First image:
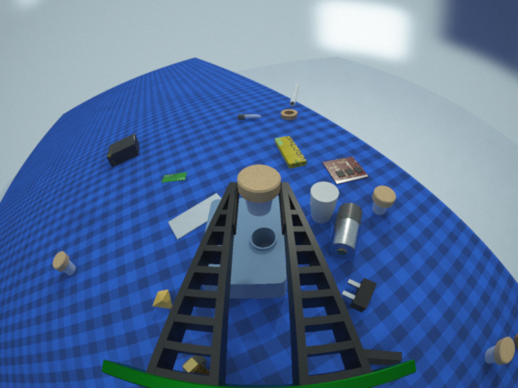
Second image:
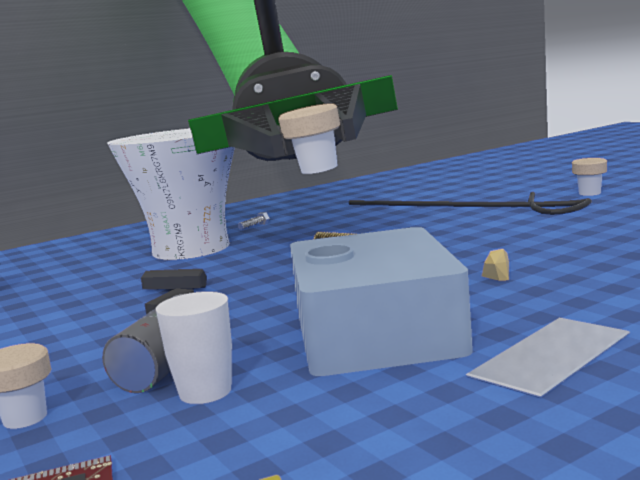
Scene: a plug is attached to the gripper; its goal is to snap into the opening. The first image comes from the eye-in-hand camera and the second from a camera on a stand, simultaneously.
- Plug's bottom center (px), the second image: (319, 168)
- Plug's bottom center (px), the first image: (259, 207)
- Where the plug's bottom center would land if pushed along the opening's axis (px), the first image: (263, 237)
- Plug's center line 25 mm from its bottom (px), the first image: (259, 178)
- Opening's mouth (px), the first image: (263, 237)
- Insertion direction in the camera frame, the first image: [0.10, 0.70, 0.71]

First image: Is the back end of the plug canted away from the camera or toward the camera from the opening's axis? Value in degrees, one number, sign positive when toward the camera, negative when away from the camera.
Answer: -1
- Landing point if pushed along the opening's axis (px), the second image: (328, 250)

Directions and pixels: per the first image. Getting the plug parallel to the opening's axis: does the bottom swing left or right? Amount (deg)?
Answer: Right, 6 degrees

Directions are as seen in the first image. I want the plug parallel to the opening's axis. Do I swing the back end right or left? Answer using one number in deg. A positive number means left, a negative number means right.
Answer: 6
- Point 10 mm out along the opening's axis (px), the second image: (326, 229)
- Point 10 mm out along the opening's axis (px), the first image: (262, 230)
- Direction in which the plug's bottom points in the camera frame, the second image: [0.20, 0.94, 0.27]
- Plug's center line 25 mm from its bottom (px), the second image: (308, 113)
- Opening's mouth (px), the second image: (329, 250)
